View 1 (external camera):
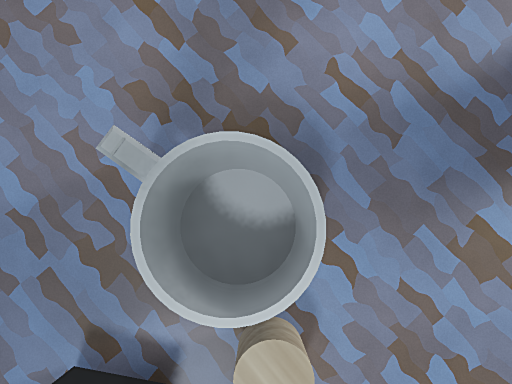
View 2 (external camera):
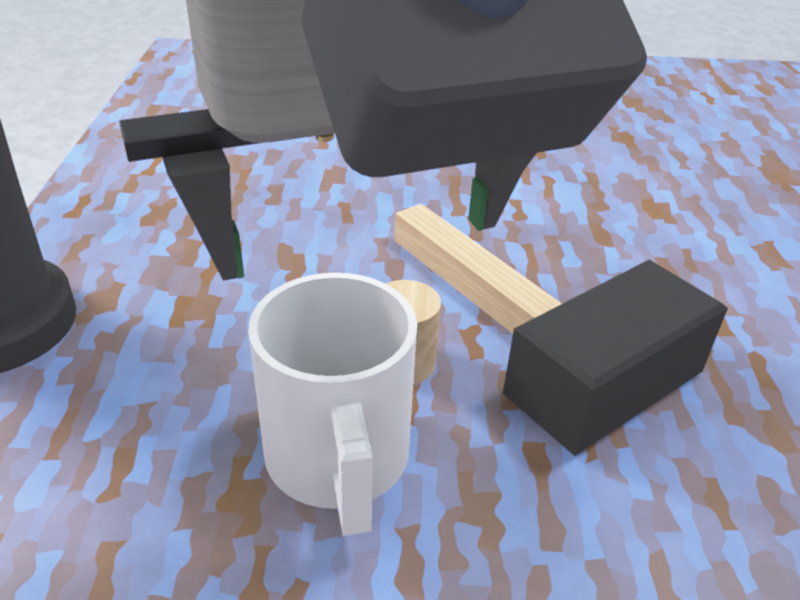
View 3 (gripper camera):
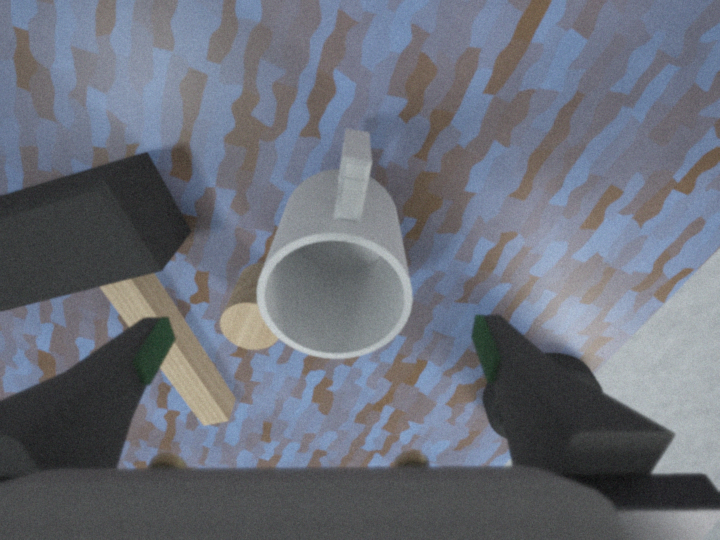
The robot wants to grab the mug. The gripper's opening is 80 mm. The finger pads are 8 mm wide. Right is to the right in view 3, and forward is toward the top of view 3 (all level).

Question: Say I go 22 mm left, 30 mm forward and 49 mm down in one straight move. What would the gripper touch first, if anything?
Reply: Nothing
